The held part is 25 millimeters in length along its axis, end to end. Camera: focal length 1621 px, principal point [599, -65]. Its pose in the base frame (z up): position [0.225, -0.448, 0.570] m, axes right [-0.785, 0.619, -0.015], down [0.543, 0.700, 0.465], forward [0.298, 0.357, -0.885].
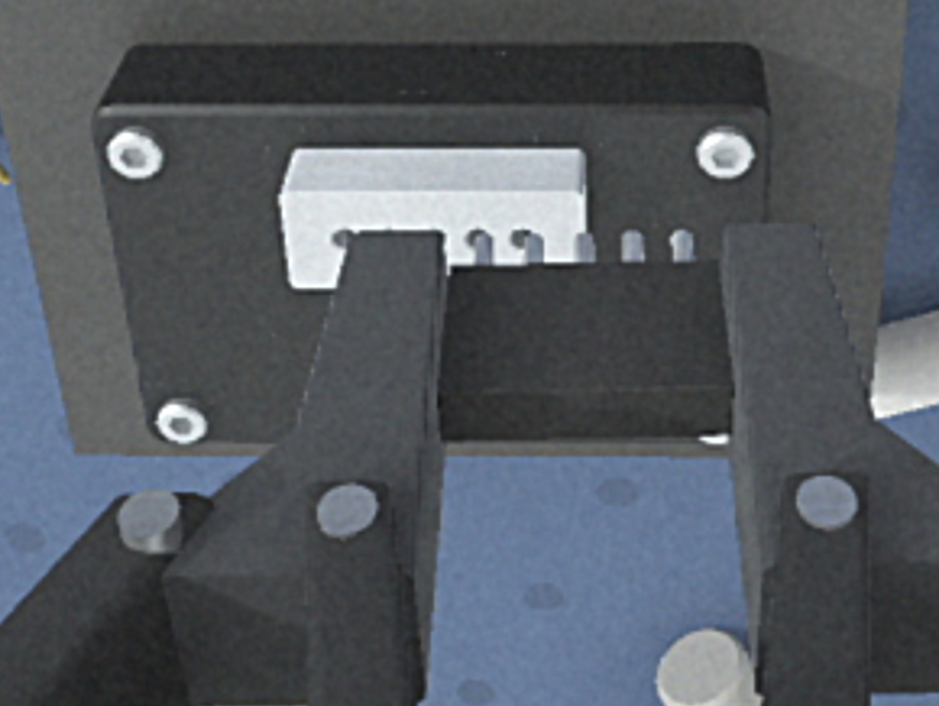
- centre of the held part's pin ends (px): [583, 239]
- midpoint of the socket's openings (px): [434, 240]
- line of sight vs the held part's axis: 38°
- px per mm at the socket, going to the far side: 7.0
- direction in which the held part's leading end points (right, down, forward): [-0.02, -0.46, 0.89]
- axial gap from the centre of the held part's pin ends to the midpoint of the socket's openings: 14.1 mm
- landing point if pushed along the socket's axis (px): [586, 159]
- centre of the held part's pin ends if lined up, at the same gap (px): [420, 324]
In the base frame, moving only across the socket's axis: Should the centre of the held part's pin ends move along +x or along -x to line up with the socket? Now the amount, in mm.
20.8 mm +x
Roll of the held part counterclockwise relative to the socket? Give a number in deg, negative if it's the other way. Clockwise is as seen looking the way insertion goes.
0
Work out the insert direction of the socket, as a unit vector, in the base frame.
[0.00, 0.00, -1.00]
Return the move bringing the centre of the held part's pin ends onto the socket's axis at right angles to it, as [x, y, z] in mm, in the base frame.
[20.8, -1.7, 0.0]
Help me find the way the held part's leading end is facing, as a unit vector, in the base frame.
[0.03, -0.01, -1.00]
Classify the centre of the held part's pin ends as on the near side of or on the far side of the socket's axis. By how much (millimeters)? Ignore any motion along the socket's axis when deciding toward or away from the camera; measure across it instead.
13.3 mm to the near side
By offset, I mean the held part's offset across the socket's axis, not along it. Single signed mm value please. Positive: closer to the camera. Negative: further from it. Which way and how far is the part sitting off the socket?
13.3
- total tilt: 2°
